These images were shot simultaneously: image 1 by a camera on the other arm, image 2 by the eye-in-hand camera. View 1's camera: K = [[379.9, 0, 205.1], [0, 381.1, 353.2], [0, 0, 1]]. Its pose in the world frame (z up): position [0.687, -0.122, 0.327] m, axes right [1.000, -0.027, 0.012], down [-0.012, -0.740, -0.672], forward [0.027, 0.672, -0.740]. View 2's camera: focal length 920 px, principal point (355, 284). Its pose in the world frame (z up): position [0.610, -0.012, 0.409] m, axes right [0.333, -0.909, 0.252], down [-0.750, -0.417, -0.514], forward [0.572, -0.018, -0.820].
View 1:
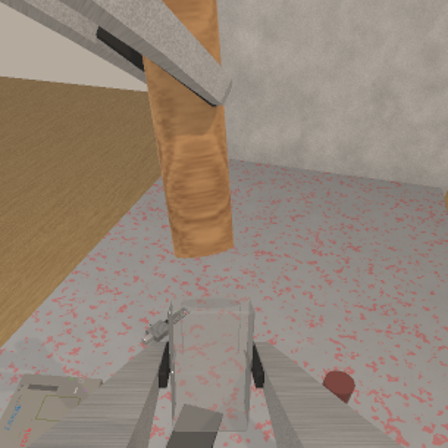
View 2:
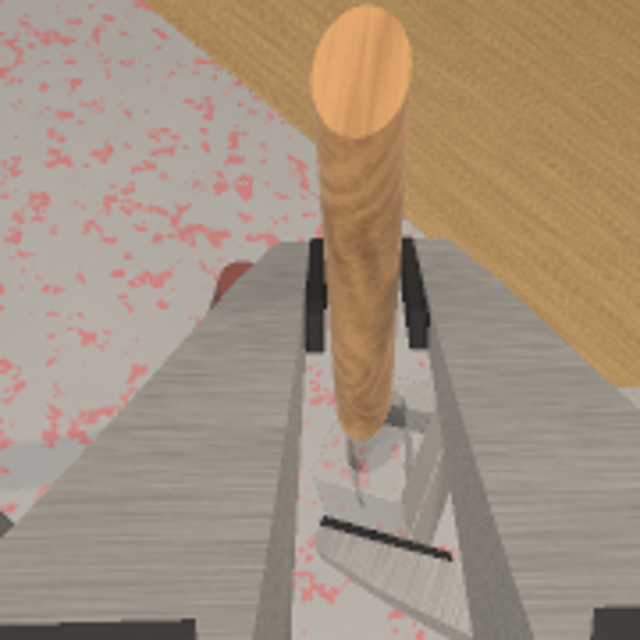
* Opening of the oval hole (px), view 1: (210, 302)
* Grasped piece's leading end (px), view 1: (204, 250)
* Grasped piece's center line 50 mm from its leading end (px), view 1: (179, 31)
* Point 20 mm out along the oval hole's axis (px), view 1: (211, 236)
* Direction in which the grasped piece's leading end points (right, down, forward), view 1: [0.11, 0.82, 0.56]
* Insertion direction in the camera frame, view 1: [0.00, 0.91, 0.42]
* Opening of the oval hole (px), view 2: (377, 430)
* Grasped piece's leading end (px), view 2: (363, 392)
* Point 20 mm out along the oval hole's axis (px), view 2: (364, 371)
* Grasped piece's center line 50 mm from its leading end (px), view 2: (362, 238)
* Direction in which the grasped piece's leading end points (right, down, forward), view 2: [0.01, 0.51, 0.86]
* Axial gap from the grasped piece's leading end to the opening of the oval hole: 16.2 mm
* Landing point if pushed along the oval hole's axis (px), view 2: (373, 438)
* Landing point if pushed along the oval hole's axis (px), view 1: (204, 303)
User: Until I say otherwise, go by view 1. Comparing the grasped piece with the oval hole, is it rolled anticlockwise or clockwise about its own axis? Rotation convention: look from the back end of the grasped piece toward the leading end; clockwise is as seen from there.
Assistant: Anticlockwise
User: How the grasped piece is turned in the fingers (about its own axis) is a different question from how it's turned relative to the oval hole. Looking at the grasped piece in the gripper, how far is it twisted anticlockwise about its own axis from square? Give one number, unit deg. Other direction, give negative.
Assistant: -7
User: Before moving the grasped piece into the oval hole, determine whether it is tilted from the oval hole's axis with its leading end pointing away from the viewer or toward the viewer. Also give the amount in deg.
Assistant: Away, 10 degrees
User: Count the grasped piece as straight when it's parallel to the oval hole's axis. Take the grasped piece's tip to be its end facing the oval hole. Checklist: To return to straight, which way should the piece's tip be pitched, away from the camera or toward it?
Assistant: The tip should be pitched 10° toward the camera.
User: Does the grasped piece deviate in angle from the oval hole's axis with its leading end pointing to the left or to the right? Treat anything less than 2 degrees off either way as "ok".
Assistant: Right
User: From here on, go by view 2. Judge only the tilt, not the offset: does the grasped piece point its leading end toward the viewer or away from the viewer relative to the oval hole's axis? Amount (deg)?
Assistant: Away, 10 degrees
